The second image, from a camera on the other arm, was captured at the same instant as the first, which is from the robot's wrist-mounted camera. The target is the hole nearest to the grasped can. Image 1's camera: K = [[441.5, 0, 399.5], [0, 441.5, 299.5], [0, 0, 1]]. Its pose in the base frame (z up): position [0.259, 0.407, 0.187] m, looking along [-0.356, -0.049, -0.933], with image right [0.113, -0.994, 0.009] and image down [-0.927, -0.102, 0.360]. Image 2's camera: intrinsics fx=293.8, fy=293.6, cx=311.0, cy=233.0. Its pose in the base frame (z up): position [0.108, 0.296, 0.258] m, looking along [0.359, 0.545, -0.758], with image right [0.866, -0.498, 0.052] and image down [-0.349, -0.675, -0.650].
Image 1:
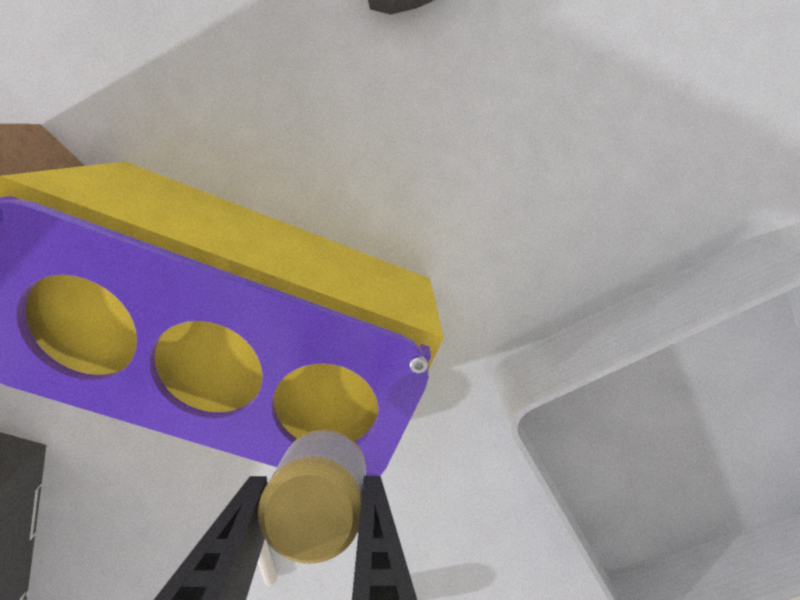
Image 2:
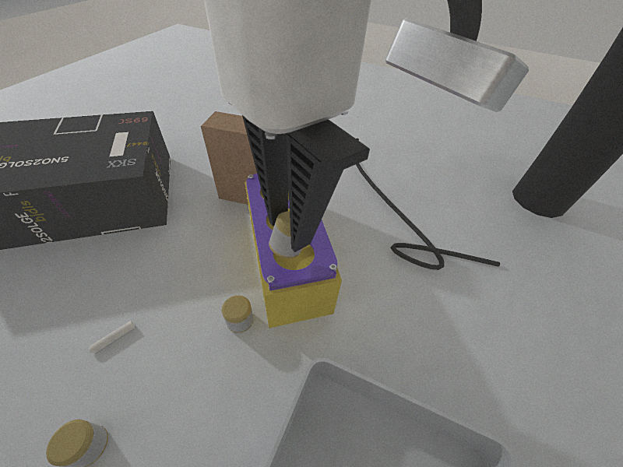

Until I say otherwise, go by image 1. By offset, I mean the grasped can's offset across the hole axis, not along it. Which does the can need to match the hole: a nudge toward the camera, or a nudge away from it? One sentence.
It needs a nudge toward the camera.

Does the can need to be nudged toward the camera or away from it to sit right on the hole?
Toward it

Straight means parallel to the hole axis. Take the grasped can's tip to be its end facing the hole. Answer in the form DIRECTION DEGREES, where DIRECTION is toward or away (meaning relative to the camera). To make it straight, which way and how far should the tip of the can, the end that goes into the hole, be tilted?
toward 19
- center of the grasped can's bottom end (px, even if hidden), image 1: (325, 467)
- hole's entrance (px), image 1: (325, 410)
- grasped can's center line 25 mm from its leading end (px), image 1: (310, 512)
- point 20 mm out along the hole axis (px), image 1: (314, 454)
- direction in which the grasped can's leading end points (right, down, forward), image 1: [-0.03, -0.04, 1.00]
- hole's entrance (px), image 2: (294, 252)
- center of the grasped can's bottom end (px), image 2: (284, 248)
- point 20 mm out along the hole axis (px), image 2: (294, 236)
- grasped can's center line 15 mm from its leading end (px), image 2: (289, 233)
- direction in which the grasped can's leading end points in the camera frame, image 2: [-0.32, 0.74, 0.59]
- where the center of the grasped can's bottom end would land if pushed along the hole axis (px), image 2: (284, 259)
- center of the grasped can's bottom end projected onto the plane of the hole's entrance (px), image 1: (331, 436)

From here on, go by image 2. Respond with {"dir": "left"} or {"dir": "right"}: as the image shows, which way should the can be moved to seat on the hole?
{"dir": "right"}

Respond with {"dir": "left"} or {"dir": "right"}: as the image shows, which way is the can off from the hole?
{"dir": "left"}

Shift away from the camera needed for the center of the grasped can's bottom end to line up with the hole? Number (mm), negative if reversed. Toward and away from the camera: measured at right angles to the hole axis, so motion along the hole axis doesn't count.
7

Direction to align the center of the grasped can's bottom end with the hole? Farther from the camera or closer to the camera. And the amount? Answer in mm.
farther, 7 mm
